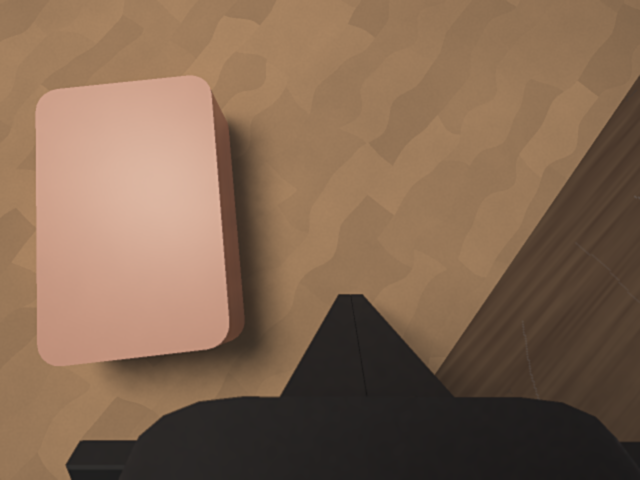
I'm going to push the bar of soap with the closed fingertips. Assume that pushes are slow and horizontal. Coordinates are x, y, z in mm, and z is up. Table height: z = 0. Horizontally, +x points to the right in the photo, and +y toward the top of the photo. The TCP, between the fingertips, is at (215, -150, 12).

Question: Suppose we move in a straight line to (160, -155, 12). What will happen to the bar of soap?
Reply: It slides, and turns clockwise by about 20° (seen from above).
